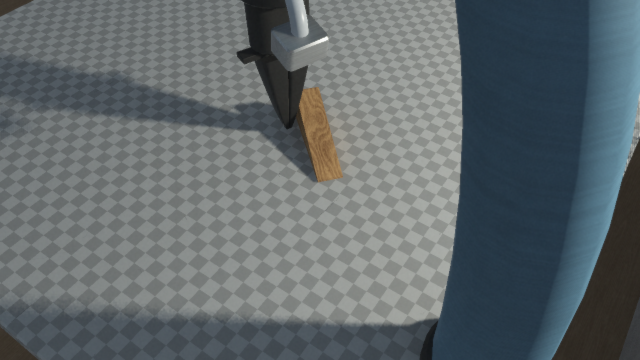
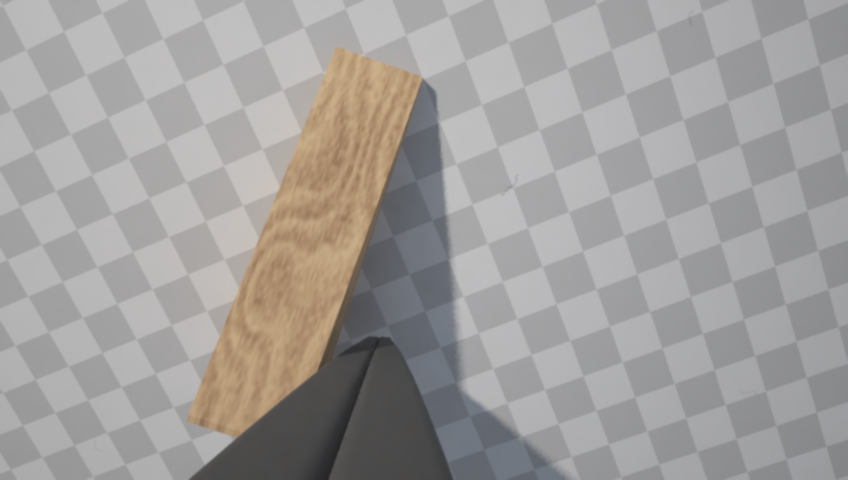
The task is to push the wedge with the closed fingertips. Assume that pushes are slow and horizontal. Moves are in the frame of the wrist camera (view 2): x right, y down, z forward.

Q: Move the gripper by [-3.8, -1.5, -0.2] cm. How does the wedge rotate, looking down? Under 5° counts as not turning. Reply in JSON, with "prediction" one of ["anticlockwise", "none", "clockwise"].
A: {"prediction": "clockwise"}
